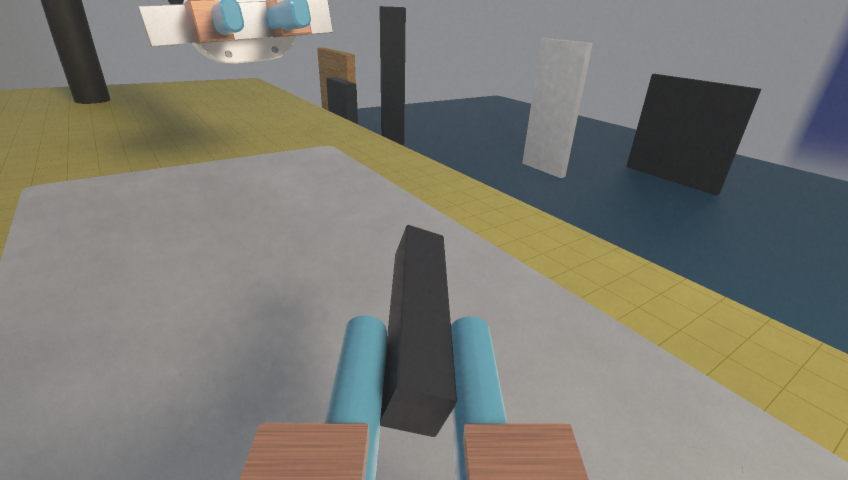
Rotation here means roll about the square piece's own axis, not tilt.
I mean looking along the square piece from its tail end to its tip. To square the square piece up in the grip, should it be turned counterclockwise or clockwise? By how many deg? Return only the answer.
counterclockwise, 19°

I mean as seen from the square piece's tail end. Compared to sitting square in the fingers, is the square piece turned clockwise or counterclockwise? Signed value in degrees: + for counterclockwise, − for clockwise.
-19

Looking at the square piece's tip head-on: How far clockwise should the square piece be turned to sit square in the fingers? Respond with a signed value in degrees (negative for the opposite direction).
19
